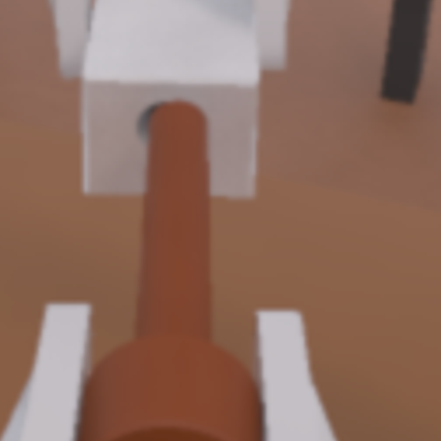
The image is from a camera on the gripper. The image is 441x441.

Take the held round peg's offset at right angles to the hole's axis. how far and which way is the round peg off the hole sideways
2.0 mm right

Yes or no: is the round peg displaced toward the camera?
Yes

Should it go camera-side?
No.

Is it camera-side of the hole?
Yes.
